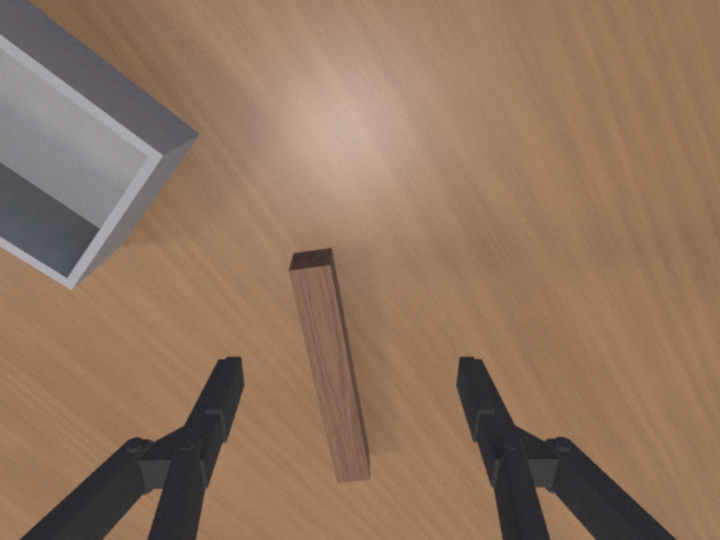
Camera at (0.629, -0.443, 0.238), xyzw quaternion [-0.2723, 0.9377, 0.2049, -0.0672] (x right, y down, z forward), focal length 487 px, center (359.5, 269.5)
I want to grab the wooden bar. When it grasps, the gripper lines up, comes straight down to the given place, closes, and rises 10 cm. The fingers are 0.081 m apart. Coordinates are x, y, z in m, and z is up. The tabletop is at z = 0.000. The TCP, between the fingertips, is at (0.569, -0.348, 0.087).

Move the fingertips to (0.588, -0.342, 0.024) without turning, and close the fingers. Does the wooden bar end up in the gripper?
No

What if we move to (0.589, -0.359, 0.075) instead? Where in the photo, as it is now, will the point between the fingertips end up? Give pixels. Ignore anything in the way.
(323, 310)

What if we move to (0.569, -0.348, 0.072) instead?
(350, 349)

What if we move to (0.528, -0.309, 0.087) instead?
(383, 477)

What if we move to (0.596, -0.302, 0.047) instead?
(251, 362)

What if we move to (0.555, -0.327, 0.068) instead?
(352, 392)

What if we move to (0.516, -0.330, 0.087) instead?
(435, 456)

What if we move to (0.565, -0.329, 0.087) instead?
(334, 410)

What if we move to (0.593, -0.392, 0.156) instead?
(368, 379)
